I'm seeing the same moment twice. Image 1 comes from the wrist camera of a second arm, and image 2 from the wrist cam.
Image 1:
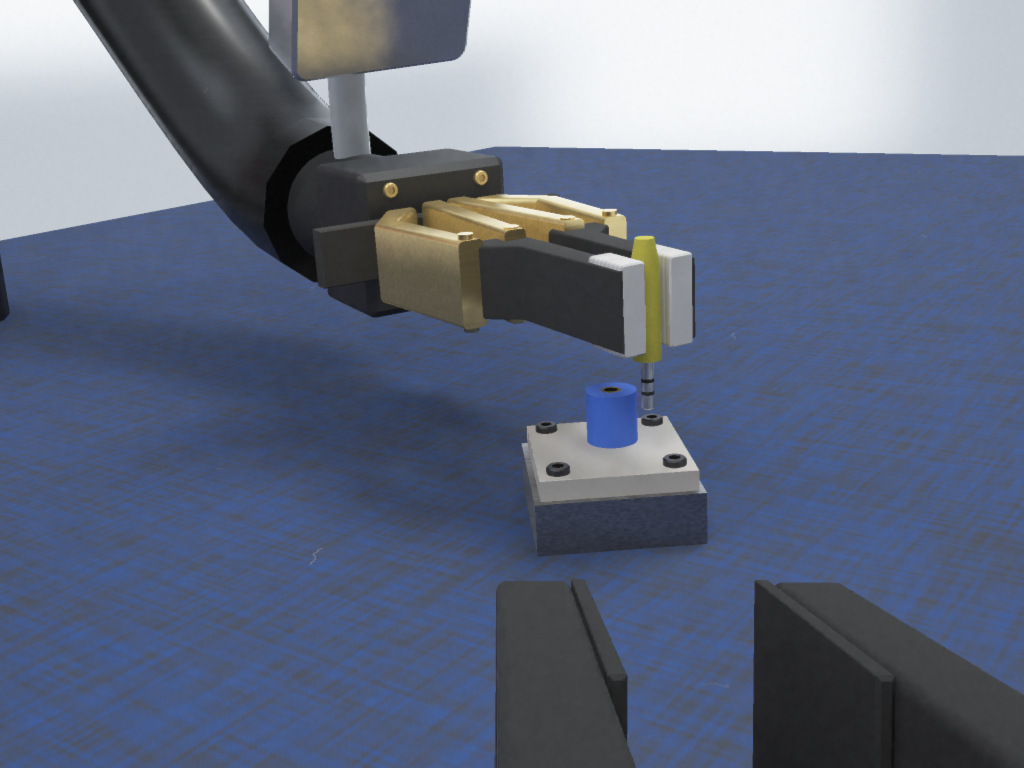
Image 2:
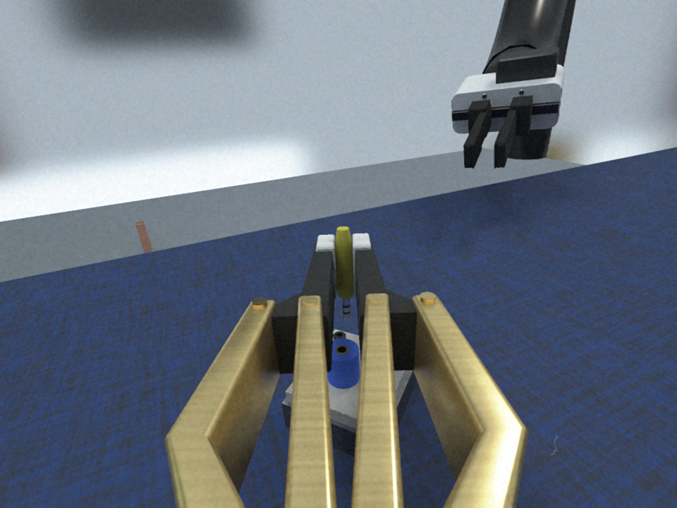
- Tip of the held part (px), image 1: (648, 408)
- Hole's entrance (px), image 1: (610, 389)
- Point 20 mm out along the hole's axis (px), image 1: (608, 321)
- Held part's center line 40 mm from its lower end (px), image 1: (644, 261)
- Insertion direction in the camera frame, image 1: [0.05, 0.96, 0.29]
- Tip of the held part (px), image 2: (346, 319)
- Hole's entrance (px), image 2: (341, 349)
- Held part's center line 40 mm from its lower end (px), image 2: (343, 242)
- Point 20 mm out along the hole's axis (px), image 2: (339, 310)
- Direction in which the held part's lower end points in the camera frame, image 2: [0.05, 0.91, 0.41]
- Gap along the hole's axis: 0 mm
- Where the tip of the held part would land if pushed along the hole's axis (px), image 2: (346, 319)
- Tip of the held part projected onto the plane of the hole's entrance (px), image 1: (648, 409)

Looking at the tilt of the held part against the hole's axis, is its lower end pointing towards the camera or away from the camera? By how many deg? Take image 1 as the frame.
Away, 1 degree

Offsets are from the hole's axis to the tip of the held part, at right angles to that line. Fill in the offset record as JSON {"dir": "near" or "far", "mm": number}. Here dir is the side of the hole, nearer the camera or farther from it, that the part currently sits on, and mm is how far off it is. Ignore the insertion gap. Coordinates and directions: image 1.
{"dir": "near", "mm": 18}

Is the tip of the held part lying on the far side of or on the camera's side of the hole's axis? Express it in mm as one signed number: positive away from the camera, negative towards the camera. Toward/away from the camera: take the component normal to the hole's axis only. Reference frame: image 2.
21

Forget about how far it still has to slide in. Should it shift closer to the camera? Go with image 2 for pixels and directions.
Yes
